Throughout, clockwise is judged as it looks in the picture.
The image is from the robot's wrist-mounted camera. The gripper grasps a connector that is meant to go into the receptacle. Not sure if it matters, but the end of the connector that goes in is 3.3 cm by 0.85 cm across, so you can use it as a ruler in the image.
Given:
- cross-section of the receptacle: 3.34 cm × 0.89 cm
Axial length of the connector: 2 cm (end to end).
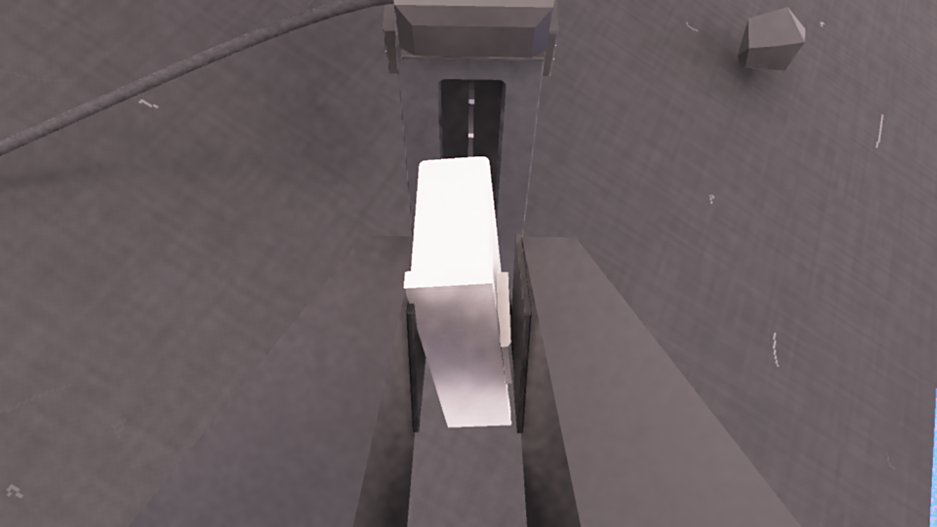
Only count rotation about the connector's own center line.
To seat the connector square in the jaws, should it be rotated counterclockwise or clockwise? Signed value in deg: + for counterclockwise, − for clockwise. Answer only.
-6
